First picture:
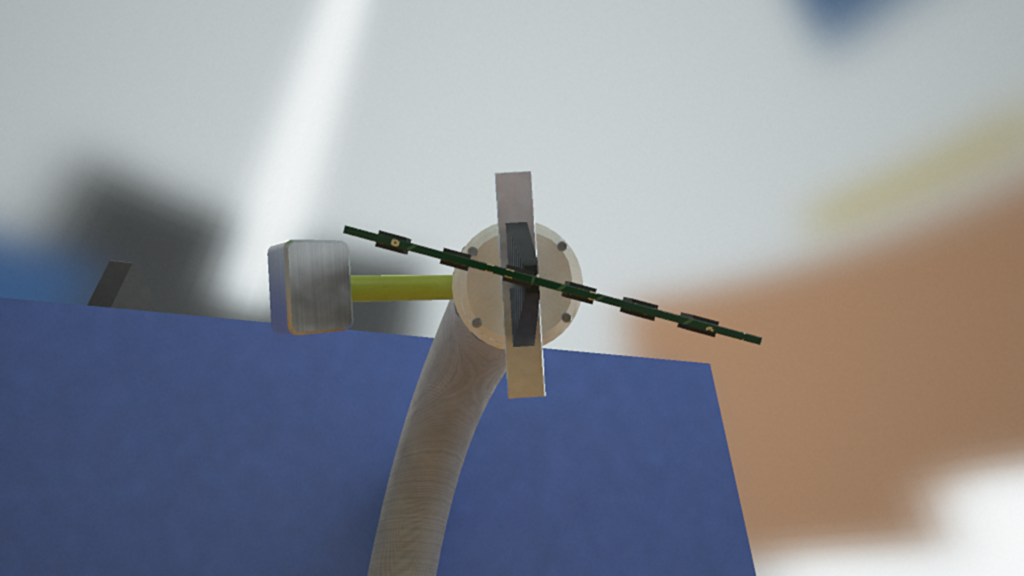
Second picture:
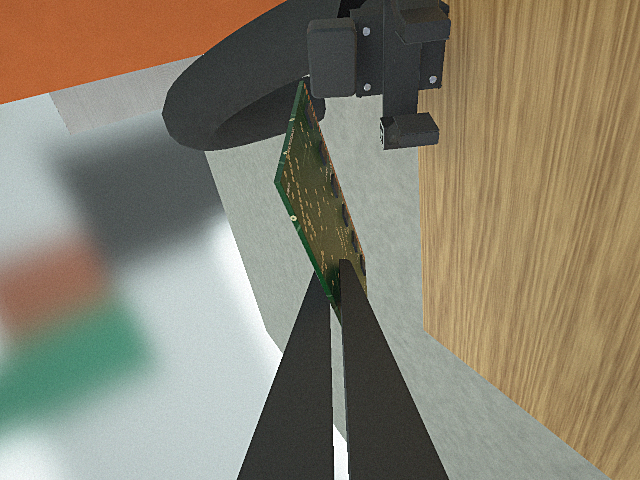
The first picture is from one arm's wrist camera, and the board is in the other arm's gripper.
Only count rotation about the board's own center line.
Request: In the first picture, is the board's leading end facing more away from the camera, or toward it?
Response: Toward
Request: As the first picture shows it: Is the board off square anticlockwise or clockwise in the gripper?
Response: Clockwise
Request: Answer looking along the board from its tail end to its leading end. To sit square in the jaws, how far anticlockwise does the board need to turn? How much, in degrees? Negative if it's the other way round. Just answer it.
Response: -18
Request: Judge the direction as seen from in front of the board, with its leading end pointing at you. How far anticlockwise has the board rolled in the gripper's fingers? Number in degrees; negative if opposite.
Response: -18
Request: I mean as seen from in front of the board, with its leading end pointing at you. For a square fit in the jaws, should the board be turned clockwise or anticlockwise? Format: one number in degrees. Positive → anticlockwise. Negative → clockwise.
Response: 18
